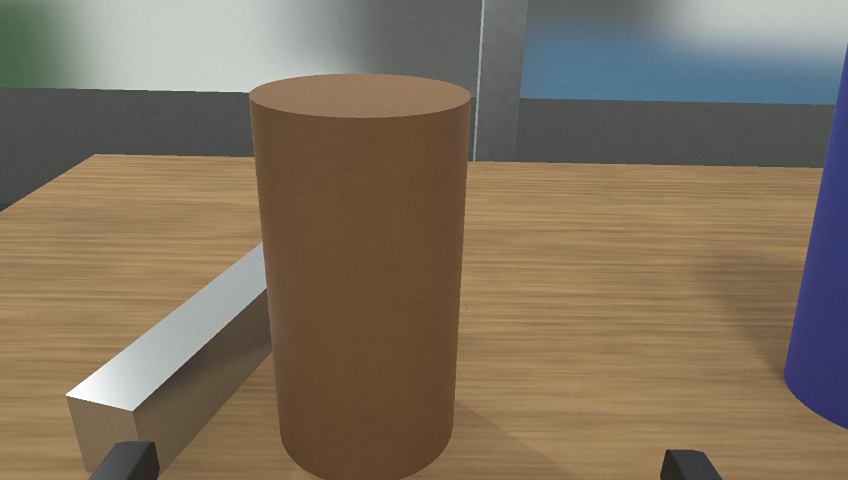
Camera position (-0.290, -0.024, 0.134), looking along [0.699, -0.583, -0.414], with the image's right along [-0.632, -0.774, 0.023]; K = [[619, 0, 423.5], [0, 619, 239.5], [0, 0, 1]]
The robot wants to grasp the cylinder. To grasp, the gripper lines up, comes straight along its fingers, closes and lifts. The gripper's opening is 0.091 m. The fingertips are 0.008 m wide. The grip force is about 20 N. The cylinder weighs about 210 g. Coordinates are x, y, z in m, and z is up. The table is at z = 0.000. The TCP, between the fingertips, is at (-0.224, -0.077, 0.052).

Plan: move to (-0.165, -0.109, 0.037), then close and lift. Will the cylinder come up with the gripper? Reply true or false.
true

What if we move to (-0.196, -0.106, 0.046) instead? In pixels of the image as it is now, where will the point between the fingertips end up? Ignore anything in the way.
(433, 356)
